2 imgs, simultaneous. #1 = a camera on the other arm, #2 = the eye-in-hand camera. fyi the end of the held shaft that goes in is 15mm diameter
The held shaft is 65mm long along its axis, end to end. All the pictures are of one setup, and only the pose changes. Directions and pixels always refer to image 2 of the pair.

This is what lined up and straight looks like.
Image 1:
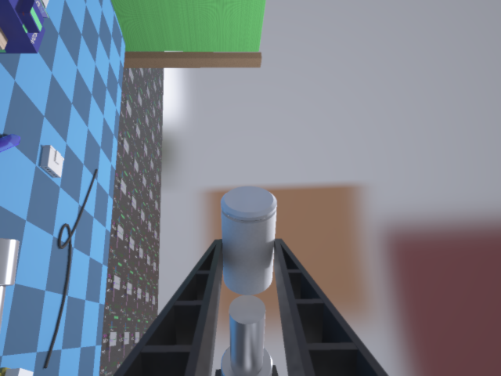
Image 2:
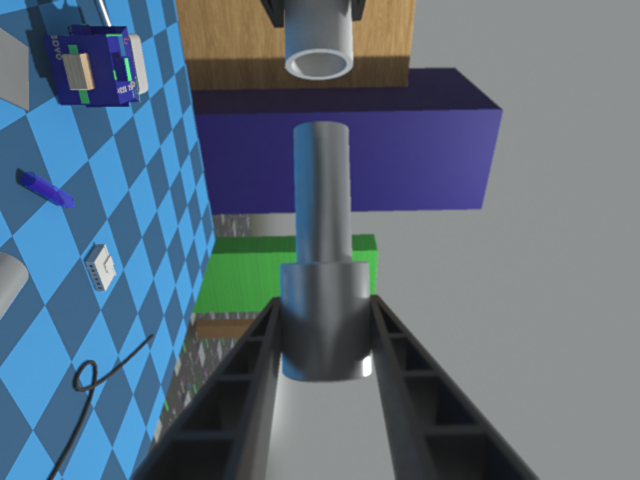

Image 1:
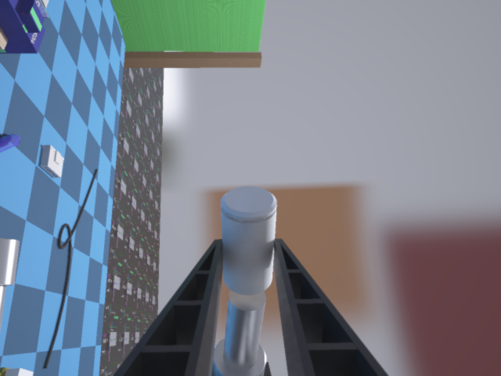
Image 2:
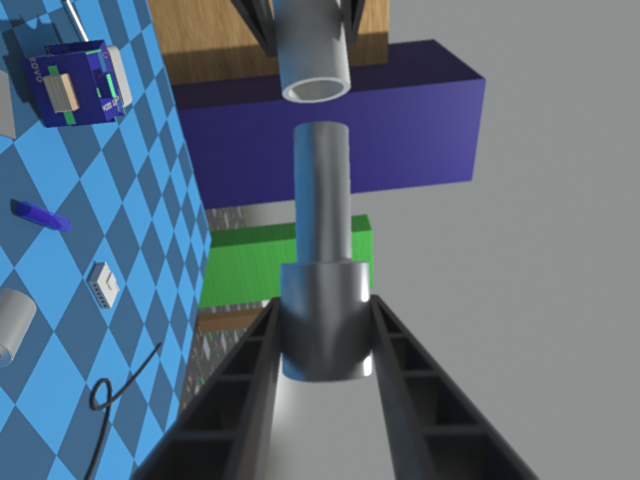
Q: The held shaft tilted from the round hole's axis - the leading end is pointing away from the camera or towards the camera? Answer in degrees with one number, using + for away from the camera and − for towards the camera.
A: +3
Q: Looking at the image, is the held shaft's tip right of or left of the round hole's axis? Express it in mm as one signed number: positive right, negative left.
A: 0
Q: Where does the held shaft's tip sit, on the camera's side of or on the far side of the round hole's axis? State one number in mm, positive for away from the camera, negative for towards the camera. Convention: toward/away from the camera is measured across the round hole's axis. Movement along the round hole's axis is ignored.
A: 0
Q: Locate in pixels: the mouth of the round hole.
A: (316, 90)
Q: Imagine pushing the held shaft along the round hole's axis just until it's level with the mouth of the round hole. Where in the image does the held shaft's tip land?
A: (316, 90)

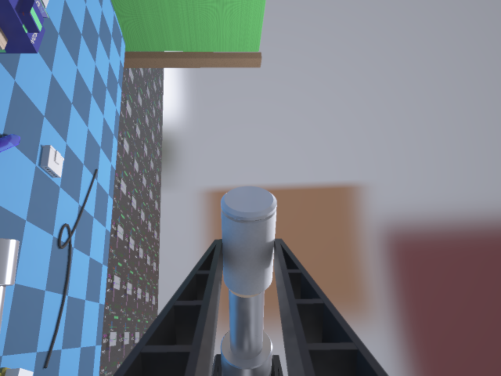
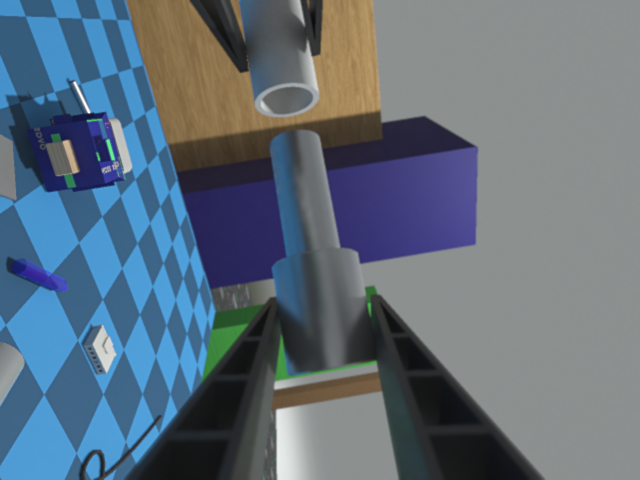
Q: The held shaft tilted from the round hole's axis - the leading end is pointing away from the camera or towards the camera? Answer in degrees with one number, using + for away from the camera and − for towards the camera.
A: +4
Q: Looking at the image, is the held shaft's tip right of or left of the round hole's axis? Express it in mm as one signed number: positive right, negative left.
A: 0
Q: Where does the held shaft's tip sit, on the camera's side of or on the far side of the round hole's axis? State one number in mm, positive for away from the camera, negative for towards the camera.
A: +6
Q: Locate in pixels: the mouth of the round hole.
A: (287, 101)
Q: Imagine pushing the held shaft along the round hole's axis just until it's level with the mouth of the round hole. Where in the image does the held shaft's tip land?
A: (289, 111)

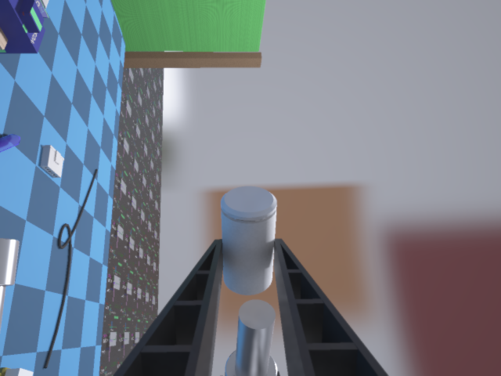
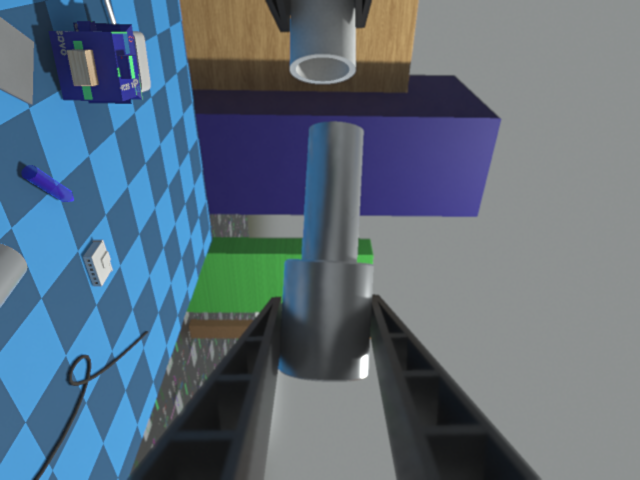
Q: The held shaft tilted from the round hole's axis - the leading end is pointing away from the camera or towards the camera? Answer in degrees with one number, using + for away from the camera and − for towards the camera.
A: +1
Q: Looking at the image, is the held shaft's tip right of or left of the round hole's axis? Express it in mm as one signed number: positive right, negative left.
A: +4
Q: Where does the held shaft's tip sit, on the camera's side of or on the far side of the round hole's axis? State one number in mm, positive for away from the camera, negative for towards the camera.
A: -2
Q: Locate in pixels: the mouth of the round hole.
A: (322, 70)
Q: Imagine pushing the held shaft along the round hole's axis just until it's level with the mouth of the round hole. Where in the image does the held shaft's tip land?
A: (336, 66)

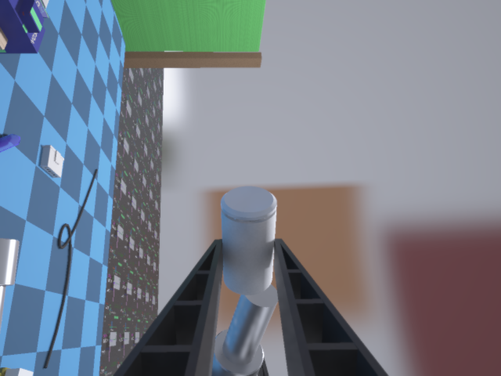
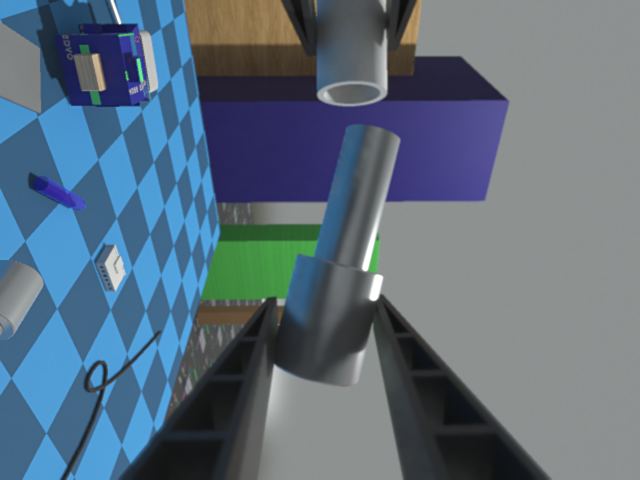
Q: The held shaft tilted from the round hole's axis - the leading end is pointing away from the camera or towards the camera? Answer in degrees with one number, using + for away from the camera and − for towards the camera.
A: +2
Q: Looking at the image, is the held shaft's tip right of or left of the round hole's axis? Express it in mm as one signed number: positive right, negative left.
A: +6
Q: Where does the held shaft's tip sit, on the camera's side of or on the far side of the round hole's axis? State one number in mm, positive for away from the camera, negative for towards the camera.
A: +2
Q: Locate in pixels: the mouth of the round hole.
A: (352, 94)
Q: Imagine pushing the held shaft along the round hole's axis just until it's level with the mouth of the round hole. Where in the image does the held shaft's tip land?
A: (372, 96)
